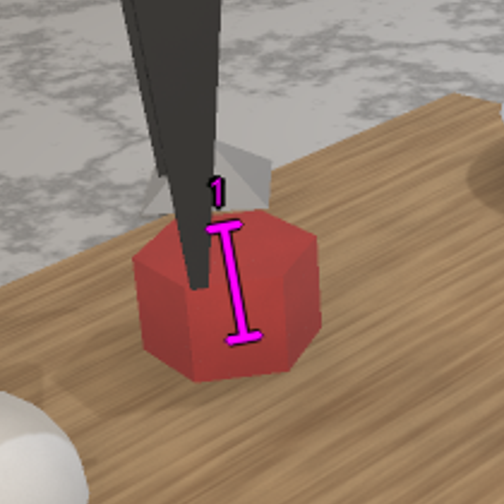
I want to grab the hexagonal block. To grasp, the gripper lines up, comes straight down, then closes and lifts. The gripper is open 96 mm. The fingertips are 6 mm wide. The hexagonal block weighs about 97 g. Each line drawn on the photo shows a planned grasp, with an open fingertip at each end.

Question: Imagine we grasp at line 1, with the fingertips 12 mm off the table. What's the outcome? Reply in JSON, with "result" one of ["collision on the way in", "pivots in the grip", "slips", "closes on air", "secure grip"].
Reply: {"result": "collision on the way in"}
